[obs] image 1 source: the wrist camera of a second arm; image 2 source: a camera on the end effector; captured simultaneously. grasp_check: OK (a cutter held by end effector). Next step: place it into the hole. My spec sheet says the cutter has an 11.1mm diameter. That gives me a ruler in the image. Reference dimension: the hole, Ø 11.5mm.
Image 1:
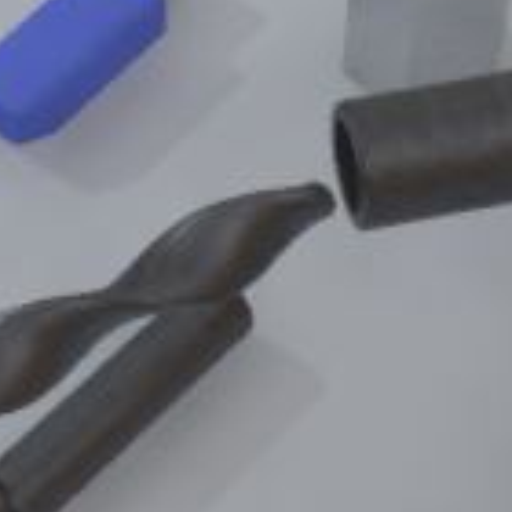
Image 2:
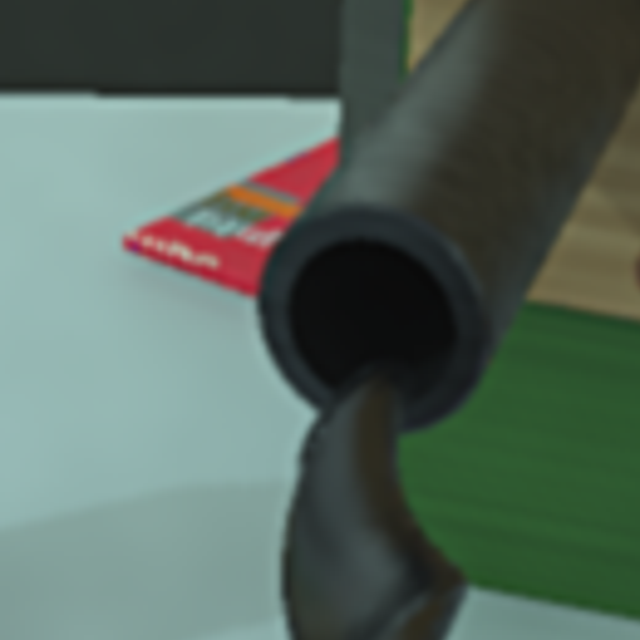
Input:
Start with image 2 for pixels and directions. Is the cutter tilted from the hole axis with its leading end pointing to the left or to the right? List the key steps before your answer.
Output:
Leading end at (355, 424)
20 mm back along its center line: (375, 588)
If it were straight, that would be at (262, 573)
The difference has a component of 107.4 px to the right
At about 16.47 px/mm, that's 107.4 / 16.47 = 6.5 mm
Its tail end leans asin(6.5 / 20) = 19° that way, so its leading end points to the left
So: left
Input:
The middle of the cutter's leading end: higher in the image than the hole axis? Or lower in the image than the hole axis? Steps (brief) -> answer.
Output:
Leading end at (355, 424), hole at (371, 324)
Gap along the axis ≈ 3.5 mm
Pushed straight in, it lands at (369, 402)
Its miss has a component of 77.9 px toward the bottom of the picture
Scale that way ≈ 14.49 px/mm
Offset = 77.9 / 14.49 = 5.4 mm
So: lower
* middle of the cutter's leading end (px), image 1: (317, 200)
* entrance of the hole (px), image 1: (347, 167)
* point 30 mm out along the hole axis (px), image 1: (97, 213)
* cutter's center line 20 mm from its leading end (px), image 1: (175, 274)
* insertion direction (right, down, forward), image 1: [0.97, -0.18, 0.15]
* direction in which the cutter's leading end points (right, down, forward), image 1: [0.84, -0.44, 0.32]
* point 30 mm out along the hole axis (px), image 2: (226, 545)
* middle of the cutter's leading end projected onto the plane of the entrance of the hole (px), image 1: (345, 195)
